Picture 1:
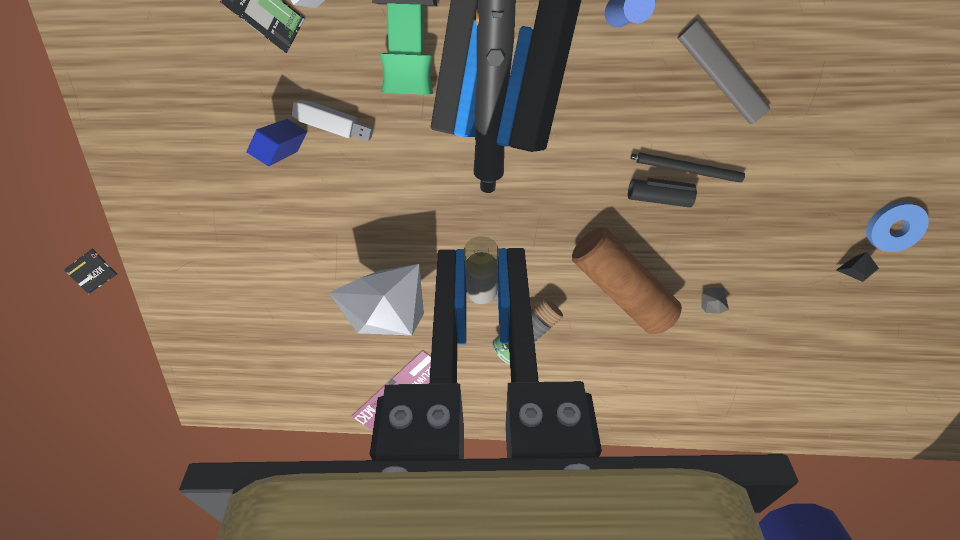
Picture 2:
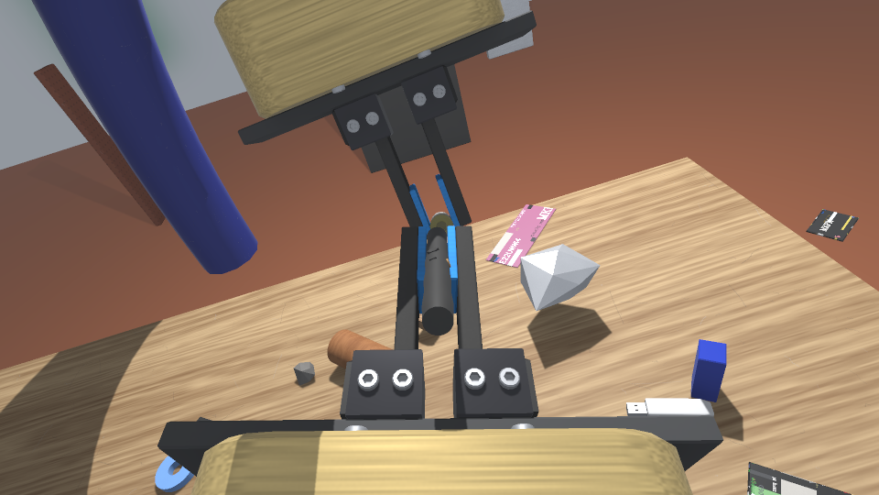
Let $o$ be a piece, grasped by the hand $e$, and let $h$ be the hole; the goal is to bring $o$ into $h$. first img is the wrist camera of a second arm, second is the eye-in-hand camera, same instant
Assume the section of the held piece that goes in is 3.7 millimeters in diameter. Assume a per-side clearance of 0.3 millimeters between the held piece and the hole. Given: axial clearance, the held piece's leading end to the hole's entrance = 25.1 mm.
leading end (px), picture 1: [487, 188]
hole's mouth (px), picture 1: [481, 249]
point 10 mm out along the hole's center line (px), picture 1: [480, 227]
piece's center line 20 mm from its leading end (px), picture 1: [491, 111]
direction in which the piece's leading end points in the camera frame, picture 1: [-0.02, 0.66, 0.75]
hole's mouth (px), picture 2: [441, 226]
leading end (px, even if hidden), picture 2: [436, 233]
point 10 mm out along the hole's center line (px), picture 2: [441, 228]
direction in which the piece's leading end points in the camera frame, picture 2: [0.00, -0.28, 0.96]
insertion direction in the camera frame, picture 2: [0.01, -0.14, 0.99]
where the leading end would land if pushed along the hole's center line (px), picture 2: [437, 227]
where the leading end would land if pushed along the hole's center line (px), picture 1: [487, 250]
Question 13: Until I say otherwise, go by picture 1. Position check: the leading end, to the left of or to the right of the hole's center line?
right
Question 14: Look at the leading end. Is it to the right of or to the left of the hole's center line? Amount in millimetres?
1.9 mm right
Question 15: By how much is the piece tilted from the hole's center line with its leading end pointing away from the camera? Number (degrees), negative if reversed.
-8
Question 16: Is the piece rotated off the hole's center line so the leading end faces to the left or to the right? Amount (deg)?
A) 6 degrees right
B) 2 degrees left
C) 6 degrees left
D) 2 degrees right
B
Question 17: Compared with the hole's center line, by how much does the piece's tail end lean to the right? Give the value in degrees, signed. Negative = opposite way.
2
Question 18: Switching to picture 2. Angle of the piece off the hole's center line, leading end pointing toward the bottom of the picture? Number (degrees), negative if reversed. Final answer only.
-8
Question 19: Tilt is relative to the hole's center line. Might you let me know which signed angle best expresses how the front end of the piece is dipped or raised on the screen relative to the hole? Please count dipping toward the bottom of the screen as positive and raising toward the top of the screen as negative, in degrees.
-8°
